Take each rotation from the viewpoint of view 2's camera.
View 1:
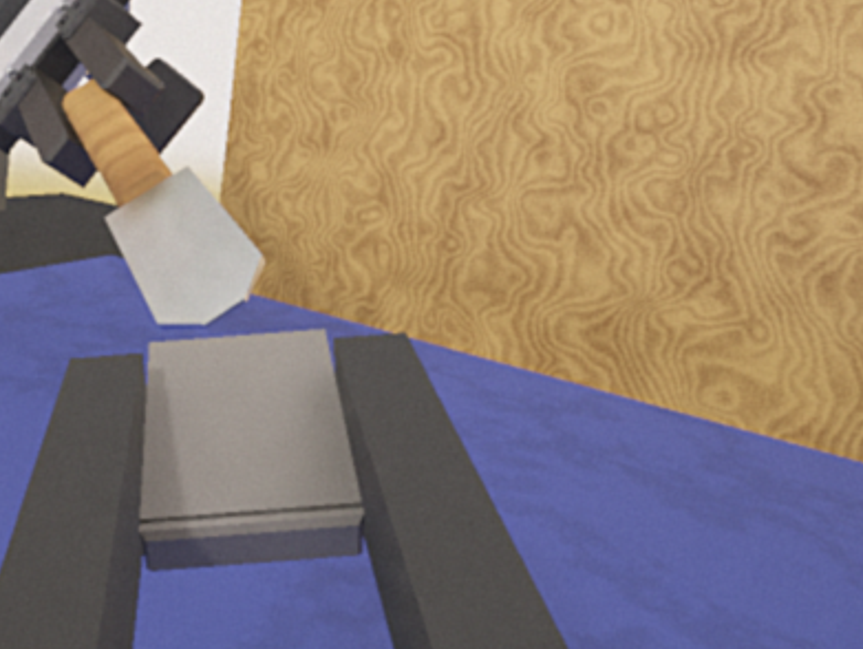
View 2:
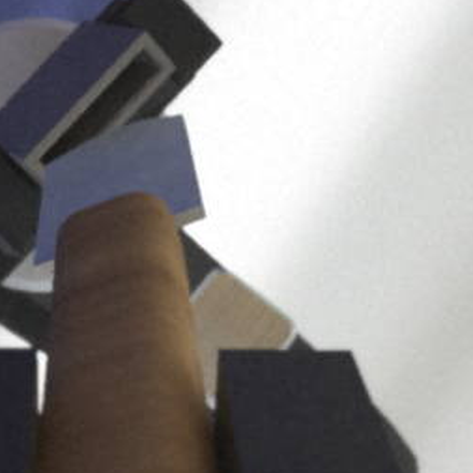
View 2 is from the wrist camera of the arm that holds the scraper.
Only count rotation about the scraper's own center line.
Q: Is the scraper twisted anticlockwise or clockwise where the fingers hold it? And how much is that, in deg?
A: 22 degrees anticlockwise
